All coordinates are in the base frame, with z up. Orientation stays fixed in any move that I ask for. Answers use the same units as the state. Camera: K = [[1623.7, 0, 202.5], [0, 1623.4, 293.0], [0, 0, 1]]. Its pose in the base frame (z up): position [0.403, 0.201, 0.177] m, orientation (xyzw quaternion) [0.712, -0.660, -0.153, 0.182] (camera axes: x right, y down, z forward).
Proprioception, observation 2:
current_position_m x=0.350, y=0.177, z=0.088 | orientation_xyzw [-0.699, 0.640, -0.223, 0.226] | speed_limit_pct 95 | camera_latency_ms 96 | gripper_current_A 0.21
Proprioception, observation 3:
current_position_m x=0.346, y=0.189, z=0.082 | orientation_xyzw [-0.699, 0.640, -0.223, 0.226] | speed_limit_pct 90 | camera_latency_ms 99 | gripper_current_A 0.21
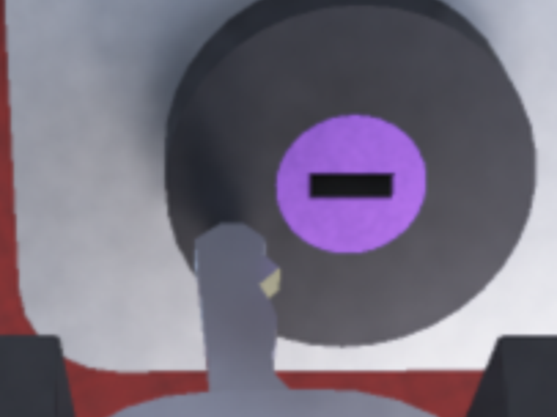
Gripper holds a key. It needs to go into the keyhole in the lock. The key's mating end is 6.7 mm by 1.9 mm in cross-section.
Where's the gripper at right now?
x=0.346, y=0.189, z=0.082

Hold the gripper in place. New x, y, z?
x=0.346, y=0.189, z=0.082

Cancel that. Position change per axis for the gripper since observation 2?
x=-0.004, y=0.012, z=-0.006

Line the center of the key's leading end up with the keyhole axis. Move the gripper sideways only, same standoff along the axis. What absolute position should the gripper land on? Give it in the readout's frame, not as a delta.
x=0.351, y=0.179, z=0.082
